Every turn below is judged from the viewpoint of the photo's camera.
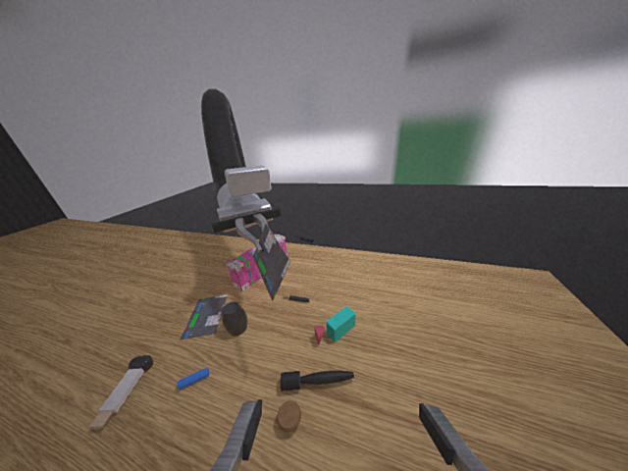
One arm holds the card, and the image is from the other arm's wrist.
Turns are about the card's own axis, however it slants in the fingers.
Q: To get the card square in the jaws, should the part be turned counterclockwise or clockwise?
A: counterclockwise
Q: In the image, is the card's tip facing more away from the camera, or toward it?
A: toward
